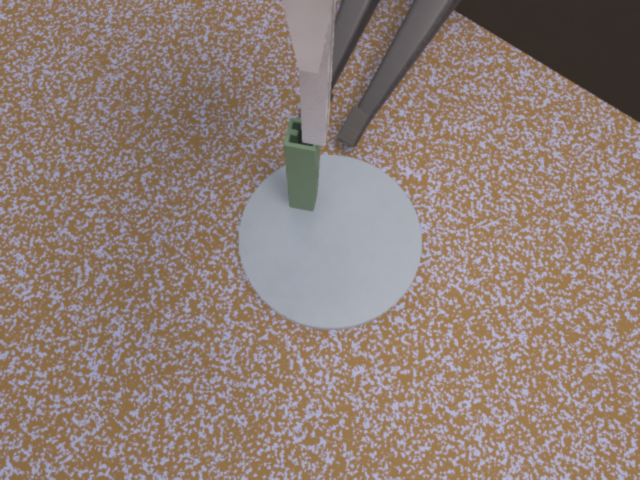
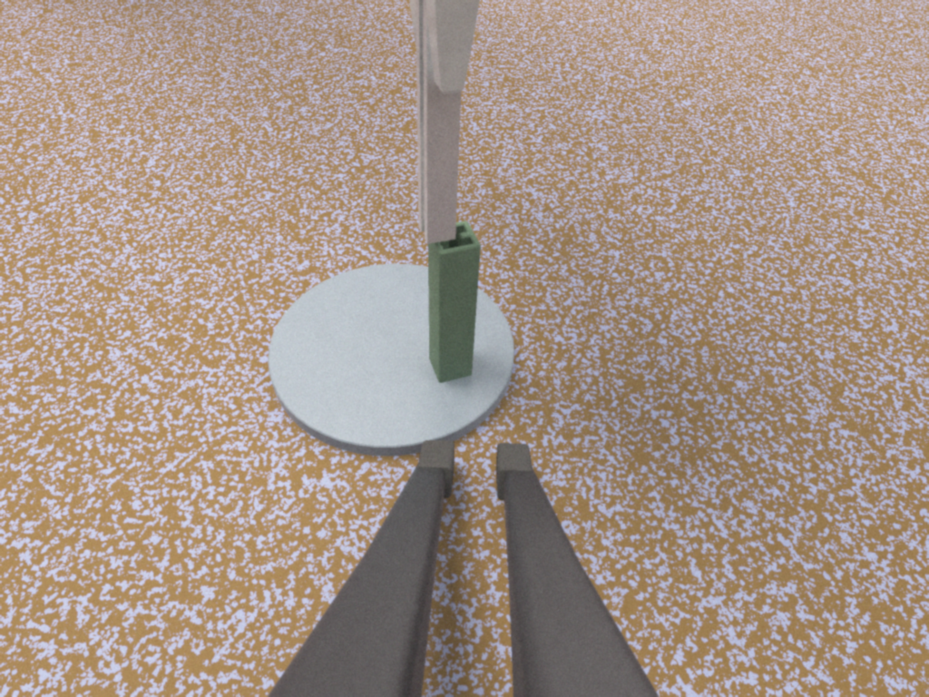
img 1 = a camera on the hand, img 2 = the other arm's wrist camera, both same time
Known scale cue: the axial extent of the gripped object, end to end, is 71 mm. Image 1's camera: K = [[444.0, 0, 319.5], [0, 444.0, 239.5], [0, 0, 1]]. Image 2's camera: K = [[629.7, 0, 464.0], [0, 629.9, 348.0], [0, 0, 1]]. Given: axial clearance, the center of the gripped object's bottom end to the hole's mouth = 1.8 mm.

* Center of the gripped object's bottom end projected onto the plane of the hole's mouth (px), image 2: (436, 237)
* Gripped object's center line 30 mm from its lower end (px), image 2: (438, 130)
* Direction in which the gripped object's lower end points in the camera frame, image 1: [-0.01, 0.32, 0.95]
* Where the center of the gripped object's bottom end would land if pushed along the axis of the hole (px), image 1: (315, 137)
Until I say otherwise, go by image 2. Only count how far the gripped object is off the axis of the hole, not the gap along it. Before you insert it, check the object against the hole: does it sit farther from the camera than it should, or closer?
Closer
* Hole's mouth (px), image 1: (302, 133)
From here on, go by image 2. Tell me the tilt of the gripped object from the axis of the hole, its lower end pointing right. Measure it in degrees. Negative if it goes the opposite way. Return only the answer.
0
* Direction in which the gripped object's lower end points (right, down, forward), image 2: [-0.04, 0.68, 0.74]
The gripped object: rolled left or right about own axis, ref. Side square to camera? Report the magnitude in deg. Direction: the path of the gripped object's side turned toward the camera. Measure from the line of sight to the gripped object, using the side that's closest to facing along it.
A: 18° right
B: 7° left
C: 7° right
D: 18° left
A
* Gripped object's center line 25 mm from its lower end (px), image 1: (315, 89)
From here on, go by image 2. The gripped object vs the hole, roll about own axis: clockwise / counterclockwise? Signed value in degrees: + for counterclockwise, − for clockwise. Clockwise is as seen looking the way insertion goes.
0
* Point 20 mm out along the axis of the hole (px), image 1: (302, 98)
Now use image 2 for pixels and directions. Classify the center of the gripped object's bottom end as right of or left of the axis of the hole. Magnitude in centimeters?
Left, 0.47 cm
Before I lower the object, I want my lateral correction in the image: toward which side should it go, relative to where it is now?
The right.
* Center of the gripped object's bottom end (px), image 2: (436, 232)
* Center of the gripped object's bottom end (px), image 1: (315, 134)
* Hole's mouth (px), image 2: (454, 236)
